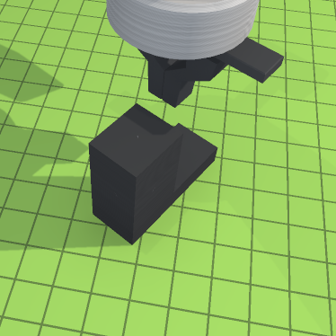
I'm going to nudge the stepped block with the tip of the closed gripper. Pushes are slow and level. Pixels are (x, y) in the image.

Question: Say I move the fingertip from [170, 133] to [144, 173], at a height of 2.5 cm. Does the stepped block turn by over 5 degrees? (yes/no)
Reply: no

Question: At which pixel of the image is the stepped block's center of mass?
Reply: [143, 173]

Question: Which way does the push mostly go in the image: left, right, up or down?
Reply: down
